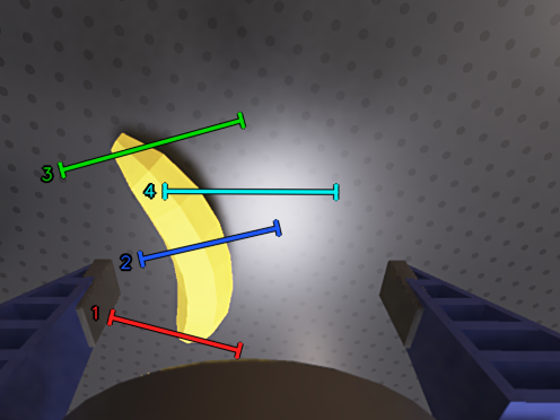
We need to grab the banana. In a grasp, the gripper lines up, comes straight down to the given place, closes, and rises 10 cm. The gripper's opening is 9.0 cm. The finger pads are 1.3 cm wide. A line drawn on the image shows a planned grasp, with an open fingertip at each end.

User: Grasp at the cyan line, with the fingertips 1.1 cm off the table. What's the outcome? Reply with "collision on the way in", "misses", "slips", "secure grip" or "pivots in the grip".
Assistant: collision on the way in
